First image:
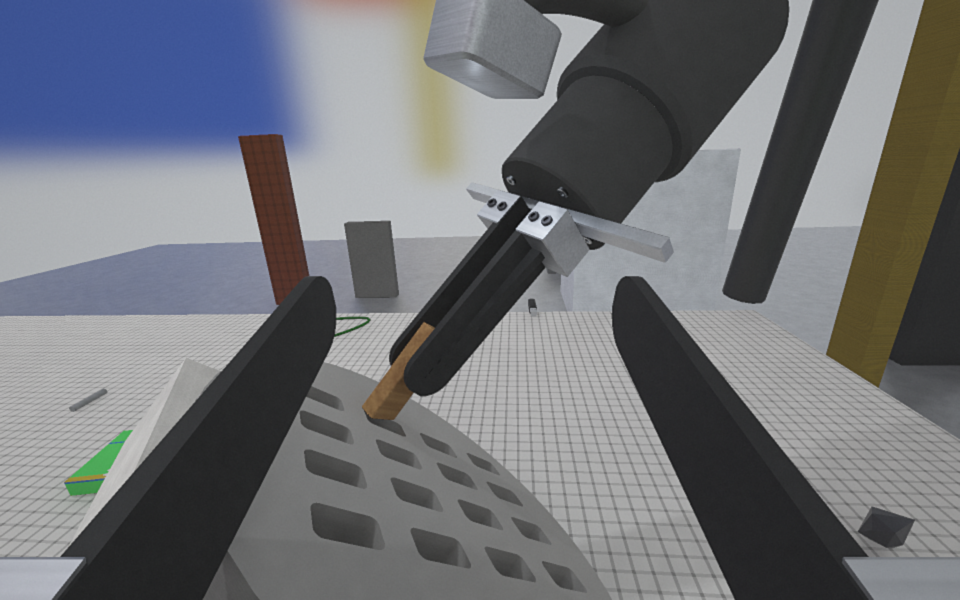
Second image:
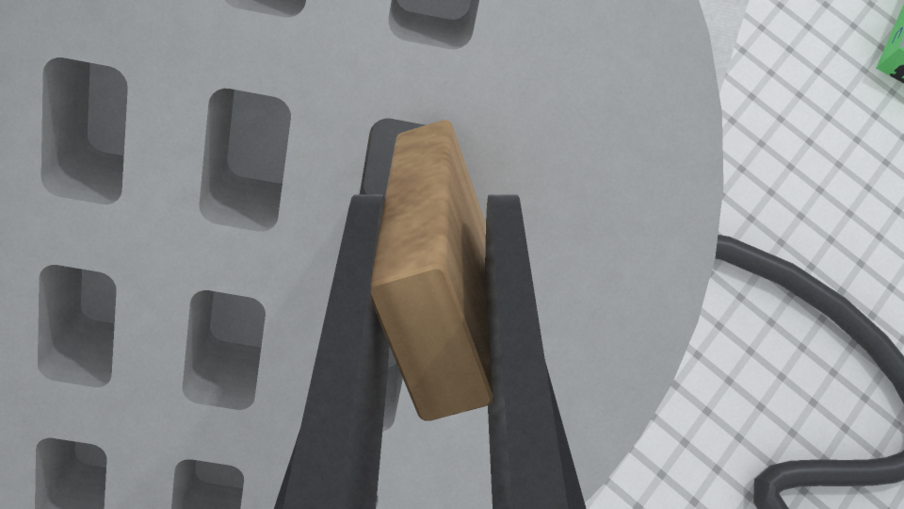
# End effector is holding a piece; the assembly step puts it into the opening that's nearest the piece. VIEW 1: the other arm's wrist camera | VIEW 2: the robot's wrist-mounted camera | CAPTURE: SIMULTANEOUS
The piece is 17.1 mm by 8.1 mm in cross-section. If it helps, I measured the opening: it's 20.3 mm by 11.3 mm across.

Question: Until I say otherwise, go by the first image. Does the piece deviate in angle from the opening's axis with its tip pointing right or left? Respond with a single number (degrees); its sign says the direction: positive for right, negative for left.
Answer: -1

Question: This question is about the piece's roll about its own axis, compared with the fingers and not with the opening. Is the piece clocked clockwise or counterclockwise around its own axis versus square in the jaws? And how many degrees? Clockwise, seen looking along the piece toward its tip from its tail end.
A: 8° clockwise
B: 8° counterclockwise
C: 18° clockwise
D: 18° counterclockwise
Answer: D

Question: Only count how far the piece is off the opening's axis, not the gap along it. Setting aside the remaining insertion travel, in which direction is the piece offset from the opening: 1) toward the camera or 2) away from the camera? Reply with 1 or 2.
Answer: 2

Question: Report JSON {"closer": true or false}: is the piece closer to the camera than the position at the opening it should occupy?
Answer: {"closer": false}

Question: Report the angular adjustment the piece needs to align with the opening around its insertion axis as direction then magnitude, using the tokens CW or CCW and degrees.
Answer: CW 29

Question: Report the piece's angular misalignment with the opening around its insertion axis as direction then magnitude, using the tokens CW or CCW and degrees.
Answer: CCW 29
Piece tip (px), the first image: [377, 413]
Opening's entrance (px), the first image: [385, 423]
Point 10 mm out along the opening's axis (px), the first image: [398, 404]
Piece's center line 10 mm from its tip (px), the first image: [391, 395]
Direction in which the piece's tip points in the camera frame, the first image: [-0.59, 0.81, -0.03]
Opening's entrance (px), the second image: [400, 190]
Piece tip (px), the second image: [441, 181]
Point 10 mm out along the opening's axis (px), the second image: [397, 217]
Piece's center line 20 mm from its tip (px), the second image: [437, 241]
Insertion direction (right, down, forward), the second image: [0.00, -0.42, 0.91]
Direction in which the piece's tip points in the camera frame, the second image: [0.01, -0.44, 0.90]
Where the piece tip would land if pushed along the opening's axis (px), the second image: [441, 180]
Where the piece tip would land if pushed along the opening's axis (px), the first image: [377, 414]

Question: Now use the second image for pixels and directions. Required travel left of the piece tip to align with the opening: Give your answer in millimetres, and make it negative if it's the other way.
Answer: 6

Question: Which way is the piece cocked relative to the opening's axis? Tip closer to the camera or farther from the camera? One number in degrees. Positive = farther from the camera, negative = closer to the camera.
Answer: -1
